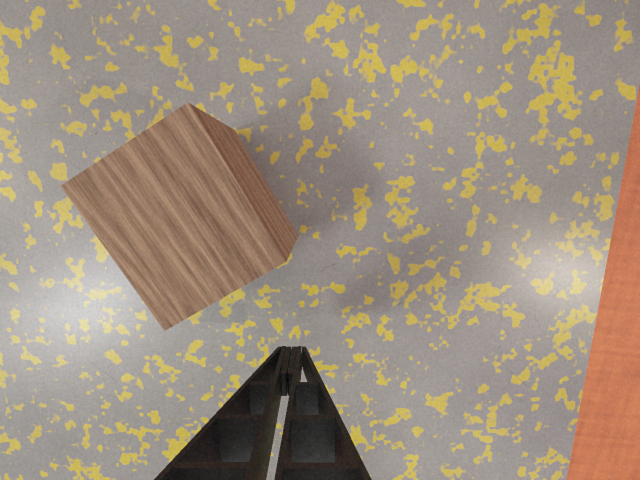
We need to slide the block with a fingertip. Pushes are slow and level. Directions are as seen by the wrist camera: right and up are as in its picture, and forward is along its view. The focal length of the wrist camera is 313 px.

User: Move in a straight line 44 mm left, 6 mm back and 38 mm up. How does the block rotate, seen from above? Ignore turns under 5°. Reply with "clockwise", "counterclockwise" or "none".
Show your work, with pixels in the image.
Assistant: The push goes from [292, 357] to [180, 267].
In the image, it goes mostly left.
The center of mass is at [204, 216].
The push's line passes below the center of mass.
Pushing left, below the center of mass, turns it clockwise.
Answer: clockwise

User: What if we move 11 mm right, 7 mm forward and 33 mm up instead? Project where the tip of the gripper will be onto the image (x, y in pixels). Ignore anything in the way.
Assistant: [317, 276]

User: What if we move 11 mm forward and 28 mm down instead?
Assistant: [294, 408]

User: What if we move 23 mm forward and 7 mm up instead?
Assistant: [296, 325]

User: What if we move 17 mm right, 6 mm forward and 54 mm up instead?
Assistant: [331, 229]
